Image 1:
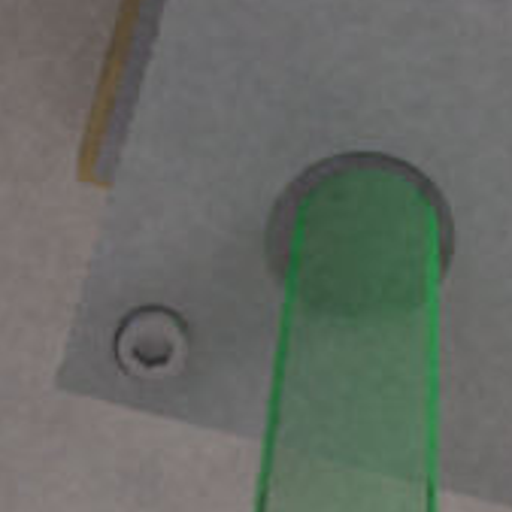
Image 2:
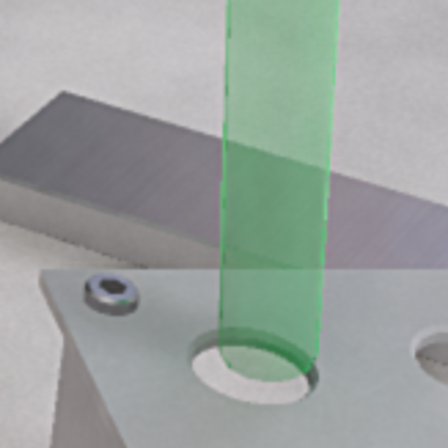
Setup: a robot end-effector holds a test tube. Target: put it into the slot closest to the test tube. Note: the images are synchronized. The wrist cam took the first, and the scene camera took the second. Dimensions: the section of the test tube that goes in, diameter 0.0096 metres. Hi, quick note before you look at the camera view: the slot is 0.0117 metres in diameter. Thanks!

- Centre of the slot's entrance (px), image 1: (359, 242)
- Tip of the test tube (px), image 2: (267, 357)
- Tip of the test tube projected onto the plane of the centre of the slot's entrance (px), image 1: (365, 223)
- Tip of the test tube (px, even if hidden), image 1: (366, 227)
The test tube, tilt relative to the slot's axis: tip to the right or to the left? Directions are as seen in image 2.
Right
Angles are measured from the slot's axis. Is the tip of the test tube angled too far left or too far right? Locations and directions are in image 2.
Too far right
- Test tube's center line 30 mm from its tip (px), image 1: (347, 488)
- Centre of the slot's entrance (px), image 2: (253, 365)
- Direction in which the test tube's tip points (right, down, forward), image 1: [0.08, -0.51, 0.85]
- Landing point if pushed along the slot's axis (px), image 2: (266, 364)
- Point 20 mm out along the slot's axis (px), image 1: (382, 373)
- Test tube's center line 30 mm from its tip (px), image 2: (280, 51)
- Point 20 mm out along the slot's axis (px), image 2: (291, 174)
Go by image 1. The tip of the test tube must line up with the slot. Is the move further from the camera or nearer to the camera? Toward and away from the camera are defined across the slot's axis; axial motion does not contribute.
Further
